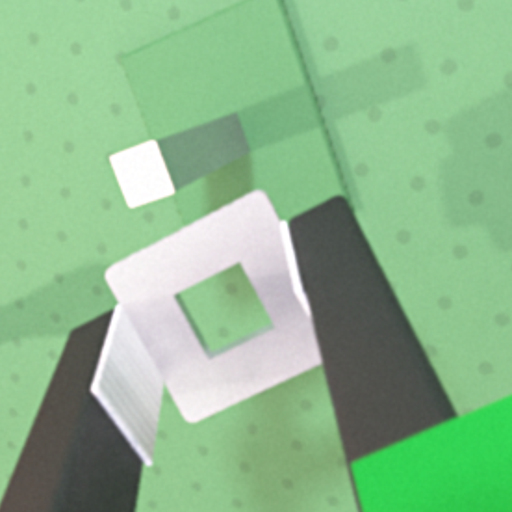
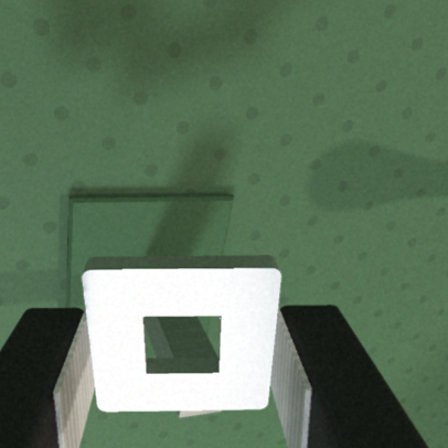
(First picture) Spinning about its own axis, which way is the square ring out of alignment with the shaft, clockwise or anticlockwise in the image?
It's out anticlockwise.
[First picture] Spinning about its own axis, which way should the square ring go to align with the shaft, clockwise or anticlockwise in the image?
It should go clockwise.
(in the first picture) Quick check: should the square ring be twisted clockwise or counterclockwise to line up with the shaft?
clockwise
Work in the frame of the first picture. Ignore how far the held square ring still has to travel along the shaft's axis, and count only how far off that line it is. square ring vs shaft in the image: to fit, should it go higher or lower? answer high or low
high
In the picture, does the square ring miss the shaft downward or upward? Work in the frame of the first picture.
It misses downward in the picture.
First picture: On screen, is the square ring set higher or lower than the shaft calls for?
lower
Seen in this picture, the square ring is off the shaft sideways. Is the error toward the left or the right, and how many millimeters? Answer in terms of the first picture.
Toward the right, 22.7 mm
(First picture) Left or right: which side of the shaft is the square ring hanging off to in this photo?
right
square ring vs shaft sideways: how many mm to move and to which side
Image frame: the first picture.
22.7 mm, left
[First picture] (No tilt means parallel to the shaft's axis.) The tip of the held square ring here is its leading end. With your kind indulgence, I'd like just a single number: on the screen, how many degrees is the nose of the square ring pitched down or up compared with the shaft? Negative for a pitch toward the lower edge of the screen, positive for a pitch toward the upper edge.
-7°
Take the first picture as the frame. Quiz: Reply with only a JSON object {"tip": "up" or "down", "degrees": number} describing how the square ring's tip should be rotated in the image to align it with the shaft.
{"tip": "up", "degrees": 7}
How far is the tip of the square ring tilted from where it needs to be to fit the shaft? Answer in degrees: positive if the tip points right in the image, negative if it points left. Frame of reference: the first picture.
-15°
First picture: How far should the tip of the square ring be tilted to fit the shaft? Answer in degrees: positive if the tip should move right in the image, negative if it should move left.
+15°
